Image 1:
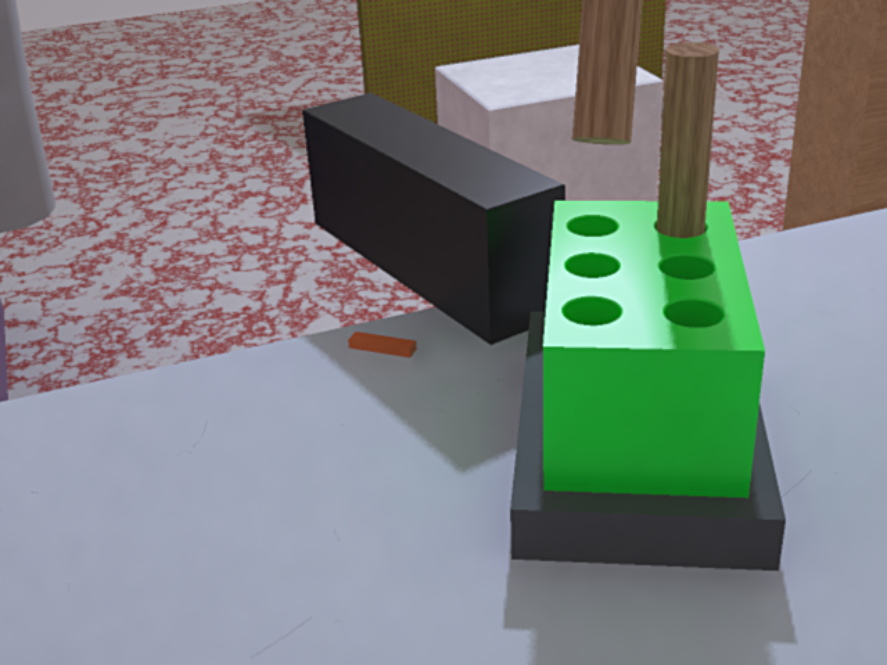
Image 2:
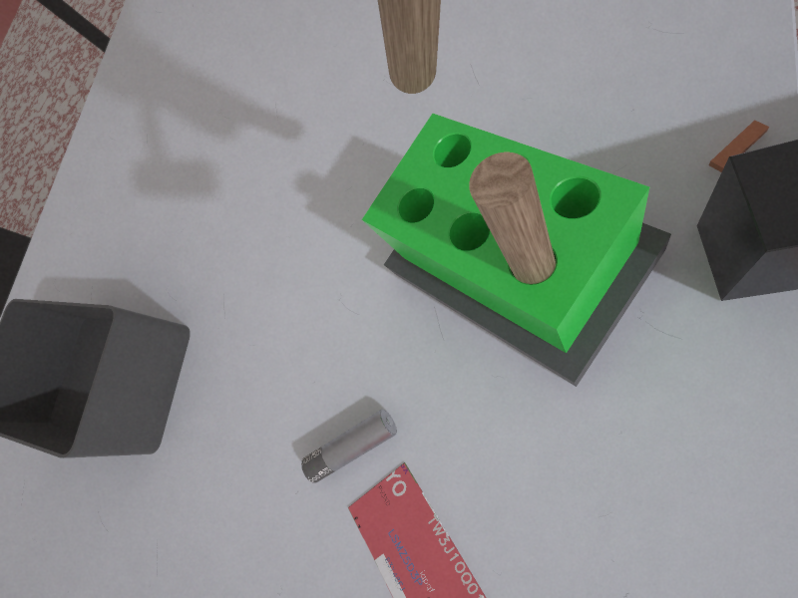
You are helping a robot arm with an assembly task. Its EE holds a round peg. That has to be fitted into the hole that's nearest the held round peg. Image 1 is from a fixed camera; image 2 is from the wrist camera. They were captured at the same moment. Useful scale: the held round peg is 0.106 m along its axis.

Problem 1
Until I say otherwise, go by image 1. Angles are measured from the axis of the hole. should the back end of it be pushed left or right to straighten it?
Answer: left
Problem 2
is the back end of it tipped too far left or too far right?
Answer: right
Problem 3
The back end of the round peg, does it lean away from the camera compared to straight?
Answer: Yes
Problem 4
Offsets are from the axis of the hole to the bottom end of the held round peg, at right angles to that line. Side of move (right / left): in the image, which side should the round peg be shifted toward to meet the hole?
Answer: Left
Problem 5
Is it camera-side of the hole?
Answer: No.
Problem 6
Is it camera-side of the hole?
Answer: No.
